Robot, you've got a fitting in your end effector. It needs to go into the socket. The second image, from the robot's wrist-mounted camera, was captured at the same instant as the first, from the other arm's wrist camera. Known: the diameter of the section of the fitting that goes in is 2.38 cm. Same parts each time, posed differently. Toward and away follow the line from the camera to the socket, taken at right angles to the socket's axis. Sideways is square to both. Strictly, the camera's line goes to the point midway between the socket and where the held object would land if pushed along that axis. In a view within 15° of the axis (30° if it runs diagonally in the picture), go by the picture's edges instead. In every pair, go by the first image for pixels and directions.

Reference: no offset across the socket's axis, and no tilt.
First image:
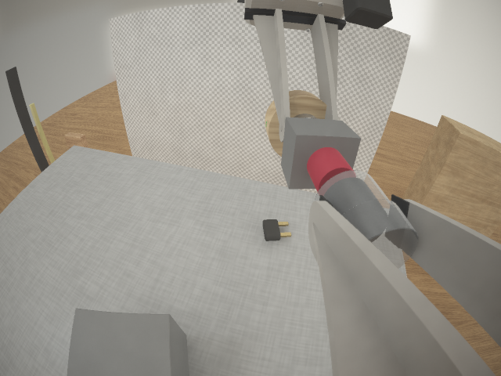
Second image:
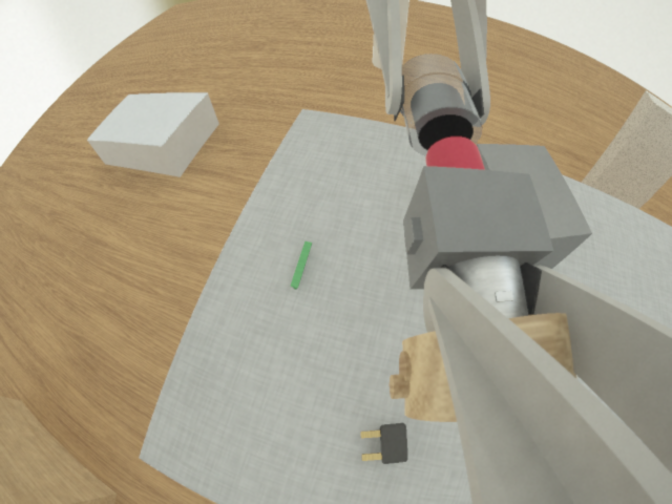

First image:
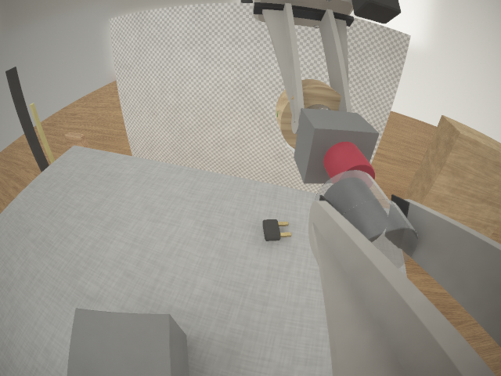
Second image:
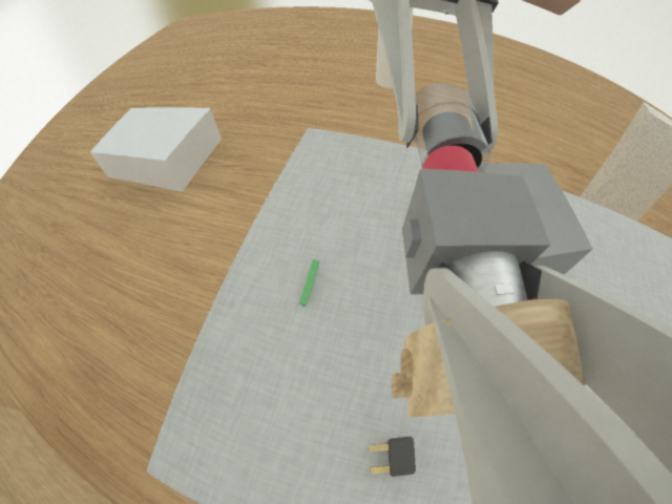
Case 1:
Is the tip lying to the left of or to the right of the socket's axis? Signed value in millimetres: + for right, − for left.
9.6
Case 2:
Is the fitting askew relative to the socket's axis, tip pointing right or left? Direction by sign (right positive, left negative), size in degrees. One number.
-2
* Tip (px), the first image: (356, 182)
